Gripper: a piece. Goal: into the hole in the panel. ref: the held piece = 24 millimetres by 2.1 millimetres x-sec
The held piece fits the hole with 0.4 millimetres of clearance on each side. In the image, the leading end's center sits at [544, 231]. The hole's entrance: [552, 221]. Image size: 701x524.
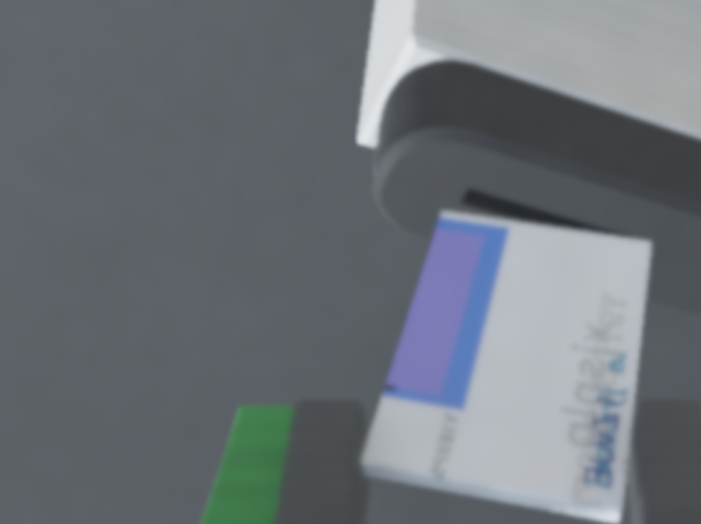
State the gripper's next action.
Tilt the piece's tail end 12 deg right, pivoting on its leading end. Twist it 24 deg clockwise, as seen from its tail end. Move the piece 0.09 cm right and 1.21 cm away from the camera. Then push it straight in.
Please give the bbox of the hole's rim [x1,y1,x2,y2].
[459, 187, 641, 254]
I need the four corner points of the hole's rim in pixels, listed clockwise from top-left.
[468, 187], [641, 240], [631, 254], [459, 203]
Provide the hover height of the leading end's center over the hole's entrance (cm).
1.25
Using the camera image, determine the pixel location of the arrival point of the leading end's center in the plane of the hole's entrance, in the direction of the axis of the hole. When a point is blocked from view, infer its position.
[540, 155]
